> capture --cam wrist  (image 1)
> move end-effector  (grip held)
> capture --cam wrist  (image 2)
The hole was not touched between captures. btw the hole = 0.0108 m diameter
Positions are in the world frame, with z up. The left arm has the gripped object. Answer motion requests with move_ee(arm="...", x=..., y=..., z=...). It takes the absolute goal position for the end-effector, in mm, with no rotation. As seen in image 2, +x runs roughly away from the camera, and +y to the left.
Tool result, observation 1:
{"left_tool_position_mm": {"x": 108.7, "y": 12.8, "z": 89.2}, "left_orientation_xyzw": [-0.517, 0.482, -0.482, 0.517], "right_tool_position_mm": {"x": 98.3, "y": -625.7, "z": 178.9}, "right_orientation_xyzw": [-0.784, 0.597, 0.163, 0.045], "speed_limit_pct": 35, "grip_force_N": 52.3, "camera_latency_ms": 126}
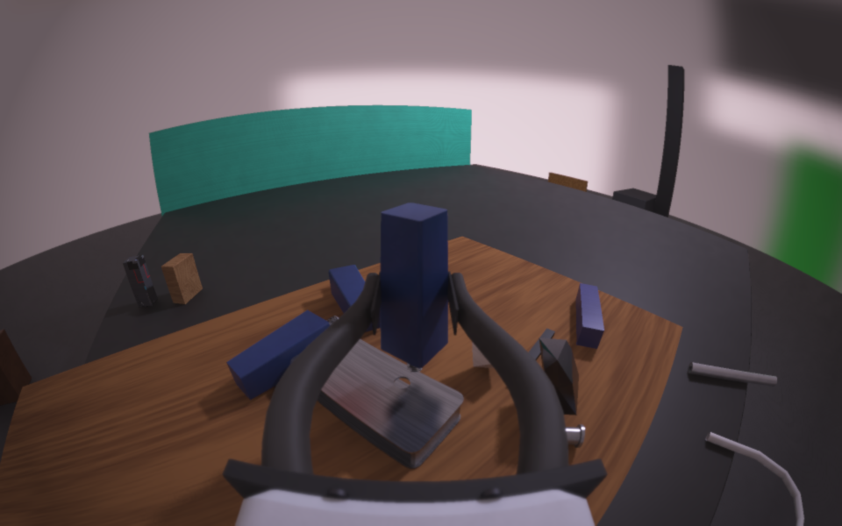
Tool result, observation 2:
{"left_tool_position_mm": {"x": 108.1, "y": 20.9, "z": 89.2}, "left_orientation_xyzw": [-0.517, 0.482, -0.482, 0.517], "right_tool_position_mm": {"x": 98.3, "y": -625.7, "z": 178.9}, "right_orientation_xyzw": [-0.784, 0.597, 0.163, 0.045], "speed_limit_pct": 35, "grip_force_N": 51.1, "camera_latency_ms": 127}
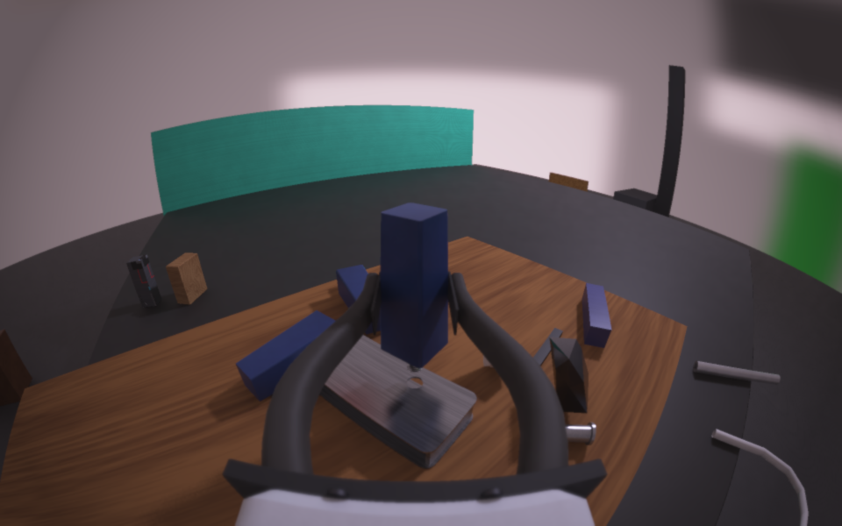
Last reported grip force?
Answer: 51.1 N
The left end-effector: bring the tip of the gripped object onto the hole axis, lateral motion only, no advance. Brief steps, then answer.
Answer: Now at {"x": 108.1, "y": 20.9, "z": 89.2}
Move by {"x": -3.3, "y": -0.3, "z": 0.0}
x: 108.1 - 3.3 = 104.8
y: 20.9 - 0.3 = 20.6
z: 89.2 + 0.0 = 89.2
Answer: move_ee(arm="left", x=104.8, y=20.6, z=89.2)
